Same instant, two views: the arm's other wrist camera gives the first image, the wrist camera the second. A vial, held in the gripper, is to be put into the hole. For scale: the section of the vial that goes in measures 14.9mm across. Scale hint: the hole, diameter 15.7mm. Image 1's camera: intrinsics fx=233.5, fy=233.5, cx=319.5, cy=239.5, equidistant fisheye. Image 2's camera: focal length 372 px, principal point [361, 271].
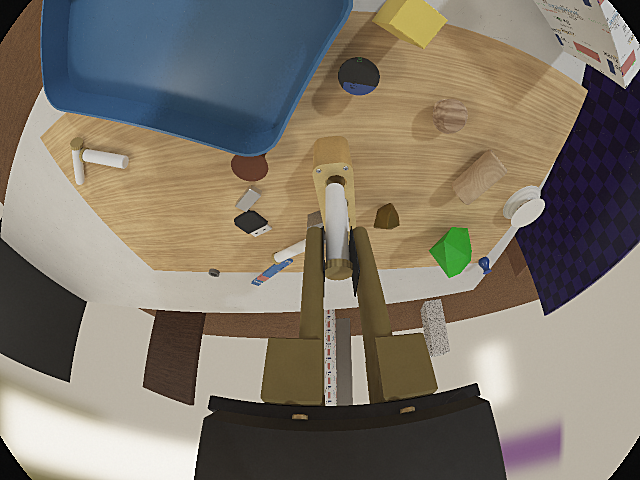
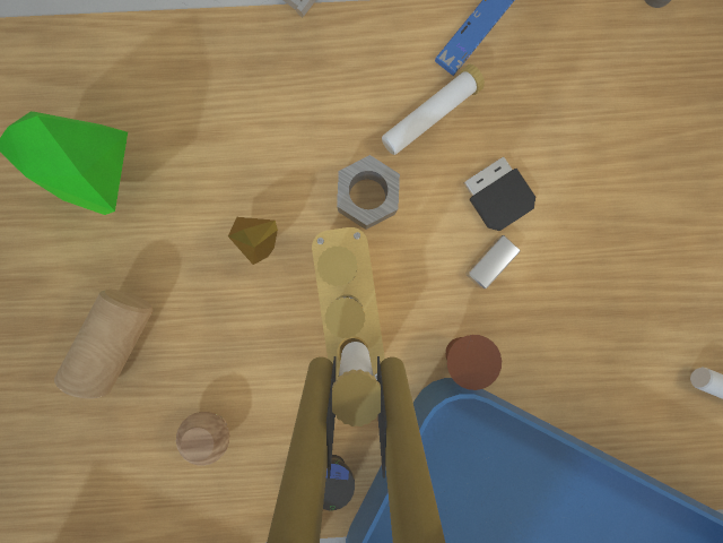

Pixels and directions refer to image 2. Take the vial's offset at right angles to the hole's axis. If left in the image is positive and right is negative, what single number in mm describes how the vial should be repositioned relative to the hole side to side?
+1.3 mm
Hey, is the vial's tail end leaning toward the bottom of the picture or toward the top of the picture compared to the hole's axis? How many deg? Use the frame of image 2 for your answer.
0°
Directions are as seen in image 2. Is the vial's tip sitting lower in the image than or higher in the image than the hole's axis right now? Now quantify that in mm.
0.0 mm
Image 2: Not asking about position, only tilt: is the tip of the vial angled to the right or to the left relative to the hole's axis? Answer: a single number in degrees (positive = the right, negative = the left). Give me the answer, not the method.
0
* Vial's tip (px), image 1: [334, 189]
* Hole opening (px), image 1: [335, 183]
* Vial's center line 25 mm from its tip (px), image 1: [335, 212]
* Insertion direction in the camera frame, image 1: [0.00, -0.82, 0.58]
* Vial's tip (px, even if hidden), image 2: [355, 355]
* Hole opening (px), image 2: [353, 352]
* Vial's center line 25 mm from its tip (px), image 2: [355, 366]
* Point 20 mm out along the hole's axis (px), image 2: [352, 360]
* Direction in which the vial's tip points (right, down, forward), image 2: [-0.02, 0.02, 1.00]
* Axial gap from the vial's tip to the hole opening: 6.9 mm
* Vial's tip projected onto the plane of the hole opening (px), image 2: [355, 352]
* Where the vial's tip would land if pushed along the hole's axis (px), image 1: [334, 183]
